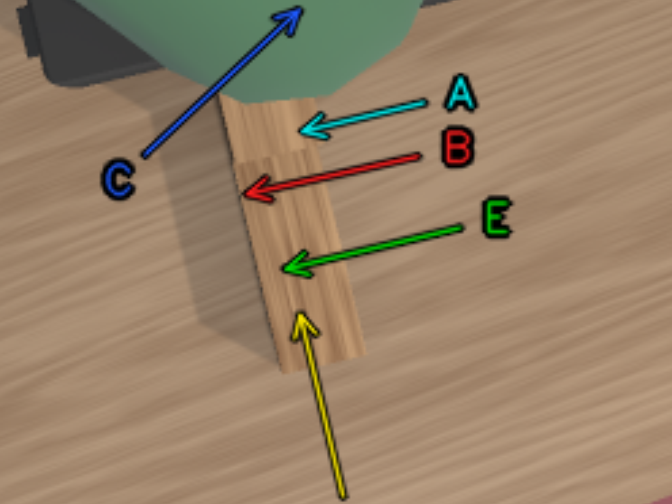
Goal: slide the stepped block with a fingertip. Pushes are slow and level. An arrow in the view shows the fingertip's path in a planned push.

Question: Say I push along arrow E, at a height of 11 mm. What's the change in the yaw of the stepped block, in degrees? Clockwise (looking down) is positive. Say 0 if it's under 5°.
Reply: 27
